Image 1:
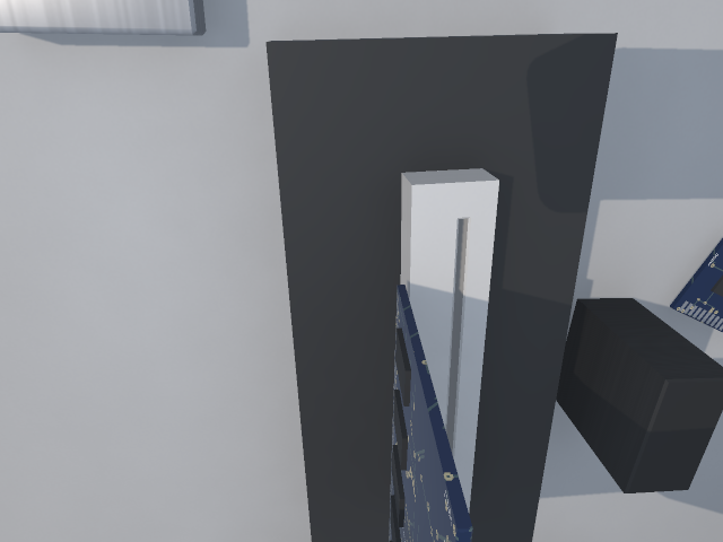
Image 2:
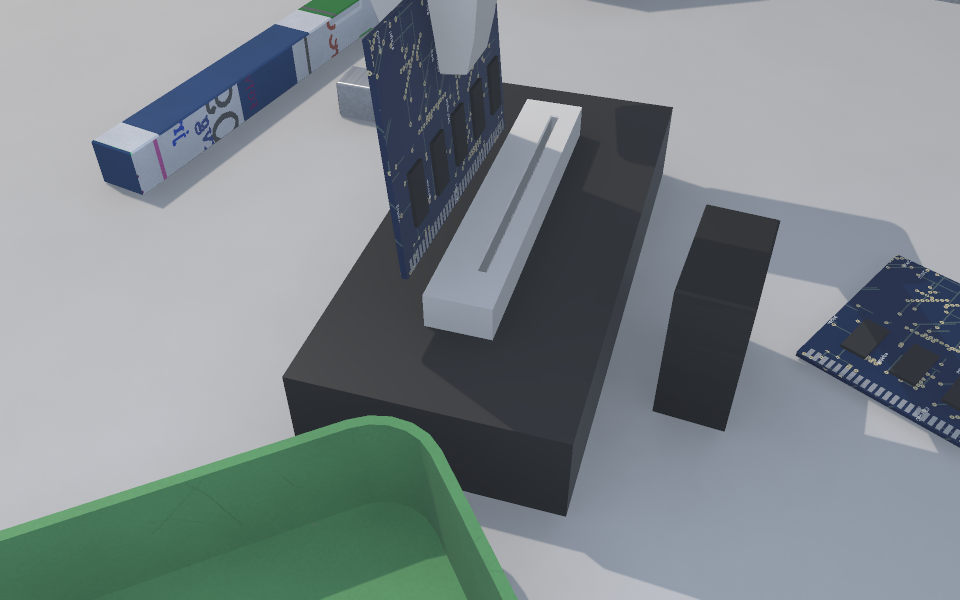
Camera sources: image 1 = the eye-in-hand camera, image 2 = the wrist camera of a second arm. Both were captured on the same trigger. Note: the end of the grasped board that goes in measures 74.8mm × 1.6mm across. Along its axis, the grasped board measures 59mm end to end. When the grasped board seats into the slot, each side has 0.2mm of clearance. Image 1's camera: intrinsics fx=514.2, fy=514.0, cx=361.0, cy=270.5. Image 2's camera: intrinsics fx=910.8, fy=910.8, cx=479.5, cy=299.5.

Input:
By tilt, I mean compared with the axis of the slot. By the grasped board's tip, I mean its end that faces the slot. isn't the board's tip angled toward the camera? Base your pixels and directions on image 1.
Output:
no
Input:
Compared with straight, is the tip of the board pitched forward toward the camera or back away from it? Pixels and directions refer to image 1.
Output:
The tip is pitched back away from the camera.
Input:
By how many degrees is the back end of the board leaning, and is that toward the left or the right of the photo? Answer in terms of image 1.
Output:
4°, toward the left.
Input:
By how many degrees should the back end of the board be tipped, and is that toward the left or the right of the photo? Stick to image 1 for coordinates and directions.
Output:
4°, toward the right.
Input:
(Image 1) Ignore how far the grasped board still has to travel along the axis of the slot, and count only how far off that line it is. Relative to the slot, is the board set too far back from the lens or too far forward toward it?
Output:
Too far back from the lens, 7.7 mm.
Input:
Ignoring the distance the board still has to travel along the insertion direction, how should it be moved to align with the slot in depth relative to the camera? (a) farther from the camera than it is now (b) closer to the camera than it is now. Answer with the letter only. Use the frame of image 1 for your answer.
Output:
b
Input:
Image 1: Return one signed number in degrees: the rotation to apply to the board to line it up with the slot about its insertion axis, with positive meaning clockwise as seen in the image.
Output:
-2
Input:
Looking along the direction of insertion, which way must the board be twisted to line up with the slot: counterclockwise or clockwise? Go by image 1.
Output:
counterclockwise
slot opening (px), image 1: (454,375)
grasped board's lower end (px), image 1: (395,431)
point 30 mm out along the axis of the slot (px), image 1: (502,477)
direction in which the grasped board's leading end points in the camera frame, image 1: [-0.04, -0.39, 0.92]
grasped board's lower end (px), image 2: (459,194)
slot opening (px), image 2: (522,184)
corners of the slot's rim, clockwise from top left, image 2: (551,117), (557,118), (487,268), (479,266)
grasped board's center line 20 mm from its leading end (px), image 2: (451,126)
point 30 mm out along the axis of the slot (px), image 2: (525,85)
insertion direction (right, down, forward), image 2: [0.00, 0.74, 0.67]
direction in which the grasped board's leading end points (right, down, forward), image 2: [0.08, 0.78, 0.62]
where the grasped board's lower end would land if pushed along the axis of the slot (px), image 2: (459,202)
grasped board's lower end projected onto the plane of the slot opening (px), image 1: (393,424)
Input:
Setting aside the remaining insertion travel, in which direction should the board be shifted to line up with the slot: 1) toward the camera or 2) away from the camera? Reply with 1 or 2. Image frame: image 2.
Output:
2
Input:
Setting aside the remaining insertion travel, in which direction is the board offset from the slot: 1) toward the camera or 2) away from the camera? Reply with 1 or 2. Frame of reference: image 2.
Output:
1
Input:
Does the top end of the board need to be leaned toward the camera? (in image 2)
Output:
Yes
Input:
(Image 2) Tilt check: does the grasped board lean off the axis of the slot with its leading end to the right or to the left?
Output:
right
